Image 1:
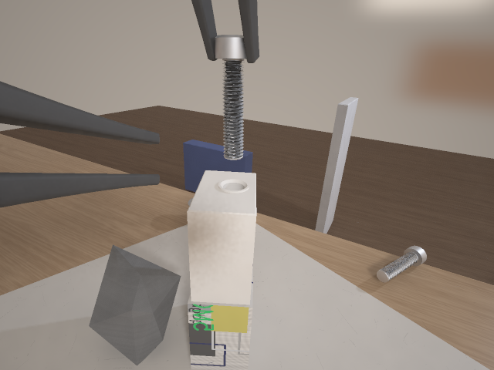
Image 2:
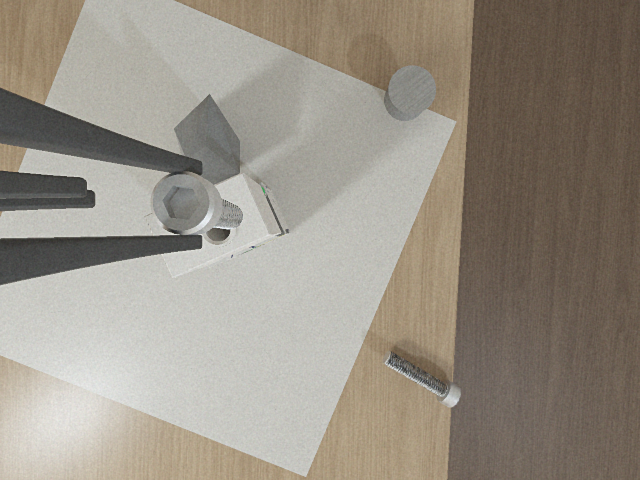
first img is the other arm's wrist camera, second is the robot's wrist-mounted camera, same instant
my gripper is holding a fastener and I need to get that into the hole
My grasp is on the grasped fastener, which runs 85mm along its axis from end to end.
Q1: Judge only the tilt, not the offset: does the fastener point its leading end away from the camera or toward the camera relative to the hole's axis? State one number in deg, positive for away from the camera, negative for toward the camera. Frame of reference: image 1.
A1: -1
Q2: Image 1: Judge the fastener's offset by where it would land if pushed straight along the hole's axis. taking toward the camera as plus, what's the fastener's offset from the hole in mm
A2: -15 mm
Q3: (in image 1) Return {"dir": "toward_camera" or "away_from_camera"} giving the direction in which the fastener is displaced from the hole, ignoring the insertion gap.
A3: {"dir": "away_from_camera"}
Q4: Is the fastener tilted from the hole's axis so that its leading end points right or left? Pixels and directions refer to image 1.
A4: right
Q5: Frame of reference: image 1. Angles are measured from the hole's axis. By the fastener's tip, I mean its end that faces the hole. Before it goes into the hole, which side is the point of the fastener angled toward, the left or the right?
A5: It's angled toward the right.
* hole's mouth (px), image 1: (233, 184)
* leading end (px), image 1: (233, 157)
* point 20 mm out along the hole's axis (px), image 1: (234, 160)
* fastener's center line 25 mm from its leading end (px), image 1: (233, 125)
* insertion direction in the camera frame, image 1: [-0.05, 0.91, 0.42]
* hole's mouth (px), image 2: (217, 229)
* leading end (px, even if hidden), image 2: (230, 216)
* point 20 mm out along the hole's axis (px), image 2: (208, 229)
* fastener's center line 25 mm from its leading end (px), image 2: (220, 213)
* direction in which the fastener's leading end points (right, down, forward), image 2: [-0.01, 0.00, 1.00]
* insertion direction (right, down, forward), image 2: [-0.01, -0.03, 1.00]
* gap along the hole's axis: 17 mm
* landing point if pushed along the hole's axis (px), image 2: (236, 217)
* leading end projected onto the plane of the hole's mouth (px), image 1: (232, 177)
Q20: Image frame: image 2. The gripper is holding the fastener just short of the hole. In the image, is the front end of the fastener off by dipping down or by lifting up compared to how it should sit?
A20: down
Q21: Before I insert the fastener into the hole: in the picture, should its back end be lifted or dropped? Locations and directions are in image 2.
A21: Dropped
